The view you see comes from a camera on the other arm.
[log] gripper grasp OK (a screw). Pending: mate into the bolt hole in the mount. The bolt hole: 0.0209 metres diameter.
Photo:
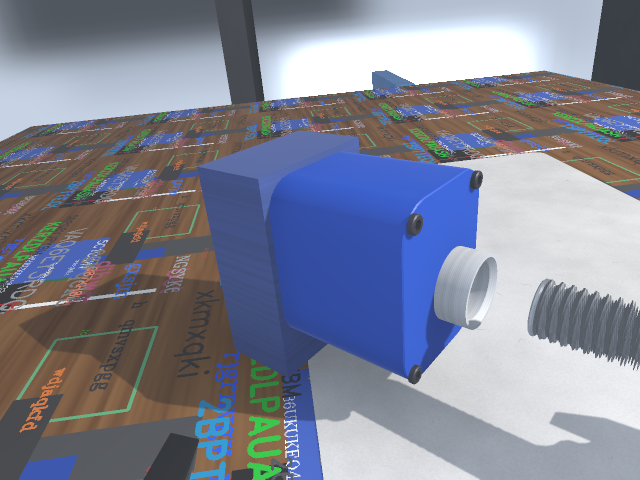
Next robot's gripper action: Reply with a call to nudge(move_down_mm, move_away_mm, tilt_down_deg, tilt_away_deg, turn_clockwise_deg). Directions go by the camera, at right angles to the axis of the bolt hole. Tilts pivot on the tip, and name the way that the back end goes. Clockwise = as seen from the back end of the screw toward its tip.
nudge(0.3, 0.3, 0, 0, 0)
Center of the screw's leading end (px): (537, 306)
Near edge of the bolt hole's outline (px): (473, 289)
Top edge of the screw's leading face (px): (545, 279)
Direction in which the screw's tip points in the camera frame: [-0.76, -0.22, 0.61]
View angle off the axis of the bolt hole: 72°
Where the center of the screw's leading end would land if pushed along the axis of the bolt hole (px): (482, 290)
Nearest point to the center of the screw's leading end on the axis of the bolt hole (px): (537, 307)
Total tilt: 0°
